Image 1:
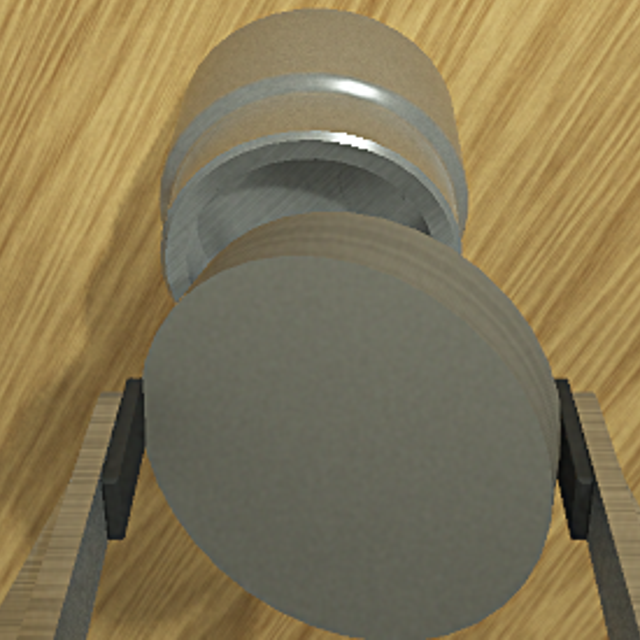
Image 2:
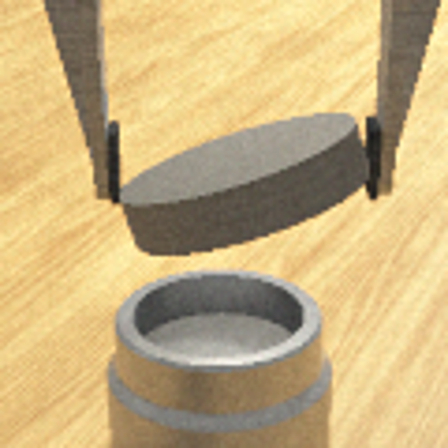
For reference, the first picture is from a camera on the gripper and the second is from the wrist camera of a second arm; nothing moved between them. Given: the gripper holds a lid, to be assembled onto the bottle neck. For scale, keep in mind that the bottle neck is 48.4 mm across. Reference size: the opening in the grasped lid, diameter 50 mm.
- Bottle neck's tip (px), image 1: (311, 264)
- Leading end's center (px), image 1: (359, 394)
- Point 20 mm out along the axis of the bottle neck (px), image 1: (306, 360)
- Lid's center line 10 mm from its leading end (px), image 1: (337, 446)
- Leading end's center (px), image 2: (251, 206)
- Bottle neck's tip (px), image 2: (218, 313)
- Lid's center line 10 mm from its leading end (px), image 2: (237, 162)
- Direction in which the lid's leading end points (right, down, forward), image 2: [0.30, 0.90, 0.33]
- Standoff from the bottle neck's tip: 26 mm
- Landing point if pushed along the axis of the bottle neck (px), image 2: (250, 312)
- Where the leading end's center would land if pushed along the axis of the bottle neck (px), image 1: (357, 263)
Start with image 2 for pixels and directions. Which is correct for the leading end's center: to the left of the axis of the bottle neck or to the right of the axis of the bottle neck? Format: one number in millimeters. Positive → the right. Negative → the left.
+7
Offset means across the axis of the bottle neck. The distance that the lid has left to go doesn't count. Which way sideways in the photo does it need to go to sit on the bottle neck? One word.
left
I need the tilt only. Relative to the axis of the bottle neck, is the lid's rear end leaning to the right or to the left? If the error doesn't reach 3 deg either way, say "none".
Left
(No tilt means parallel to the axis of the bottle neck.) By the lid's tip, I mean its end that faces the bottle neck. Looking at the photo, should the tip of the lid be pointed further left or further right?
It should be pointed further left.
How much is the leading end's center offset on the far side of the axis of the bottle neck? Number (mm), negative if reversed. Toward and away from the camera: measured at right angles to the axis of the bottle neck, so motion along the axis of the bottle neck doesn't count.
0
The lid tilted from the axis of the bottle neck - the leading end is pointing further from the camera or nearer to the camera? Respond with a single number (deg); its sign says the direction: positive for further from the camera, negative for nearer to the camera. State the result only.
-8
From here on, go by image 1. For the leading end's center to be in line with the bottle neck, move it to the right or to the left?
Left
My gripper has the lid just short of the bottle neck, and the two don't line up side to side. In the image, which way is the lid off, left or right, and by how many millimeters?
Right, 7 mm
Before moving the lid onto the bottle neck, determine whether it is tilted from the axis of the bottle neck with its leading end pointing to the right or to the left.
Right
